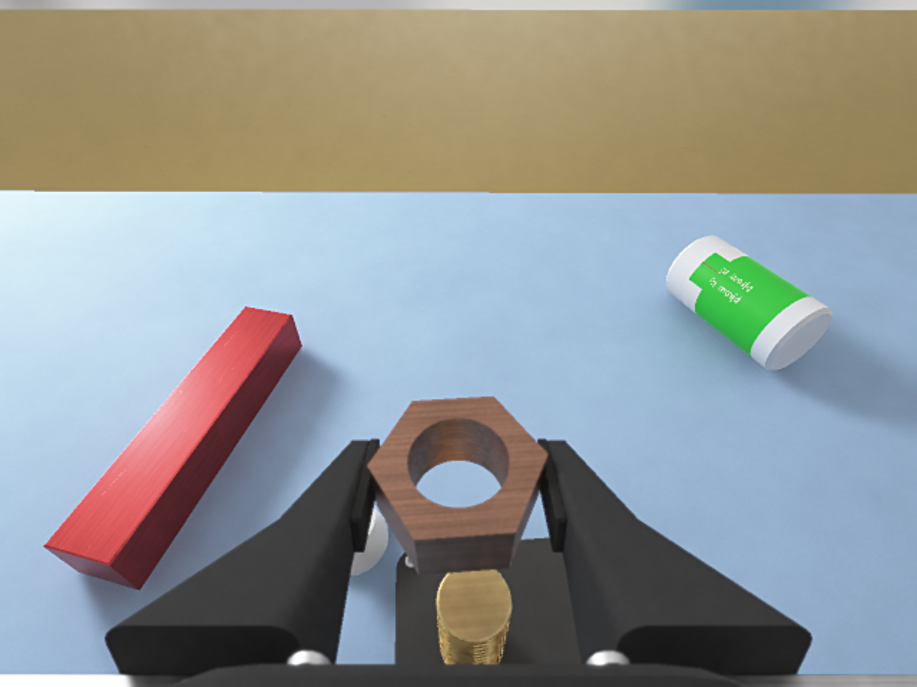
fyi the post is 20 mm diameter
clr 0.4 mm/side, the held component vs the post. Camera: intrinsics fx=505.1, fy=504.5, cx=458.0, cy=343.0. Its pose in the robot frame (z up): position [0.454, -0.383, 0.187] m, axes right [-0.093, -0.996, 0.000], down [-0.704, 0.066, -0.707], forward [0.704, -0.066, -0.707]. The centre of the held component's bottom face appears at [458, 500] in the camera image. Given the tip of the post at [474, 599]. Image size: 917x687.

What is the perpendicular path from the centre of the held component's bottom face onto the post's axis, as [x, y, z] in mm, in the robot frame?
[-11.2, -2.9, 0.0]
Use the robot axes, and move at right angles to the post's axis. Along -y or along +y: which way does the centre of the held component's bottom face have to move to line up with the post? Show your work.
Move right ≈ 4.4 mm, along [-0.13, -0.99, 0.00]
Move to the far side ≈ -10.8 mm, along [0.99, -0.13, 0.00]
y: 4.4 × -0.99 + -10.8 × -0.13 = -3.0 mm
=> -y
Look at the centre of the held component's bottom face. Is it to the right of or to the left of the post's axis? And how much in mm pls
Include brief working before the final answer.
Leading end at [458, 500], post at [474, 599]
Gap along the axis ≈ 31.5 mm
Pushed straight on, it lands at [458, 556]
Its miss has a component of 16.7 px left
Scale that way ≈ 3.79 px/mm
Offset = 16.7 / 3.79 = 4.4 mm
=> 4.4 mm left
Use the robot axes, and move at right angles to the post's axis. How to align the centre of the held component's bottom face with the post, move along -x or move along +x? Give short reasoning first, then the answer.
Move right ≈ 4.4 mm, along [-0.13, -0.99, 0.00]
Move to the far side ≈ -10.8 mm, along [0.99, -0.13, 0.00]
x: 4.4 × -0.13 + -10.8 × 0.99 = -11.3 mm
=> -x
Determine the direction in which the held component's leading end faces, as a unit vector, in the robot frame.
[0.00, 0.00, -1.00]
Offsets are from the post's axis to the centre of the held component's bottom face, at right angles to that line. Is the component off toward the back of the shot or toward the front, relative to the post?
Toward the back
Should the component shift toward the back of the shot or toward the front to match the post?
Toward the front
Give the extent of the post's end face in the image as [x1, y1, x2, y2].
[438, 563, 509, 639]
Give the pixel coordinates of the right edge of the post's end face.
[509, 601]
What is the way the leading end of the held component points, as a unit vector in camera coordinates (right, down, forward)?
[0.00, 0.71, 0.71]
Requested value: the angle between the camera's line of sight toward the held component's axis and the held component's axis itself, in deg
28
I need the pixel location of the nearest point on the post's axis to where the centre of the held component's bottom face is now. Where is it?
[477, 548]
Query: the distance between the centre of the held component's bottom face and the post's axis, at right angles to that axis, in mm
11.6
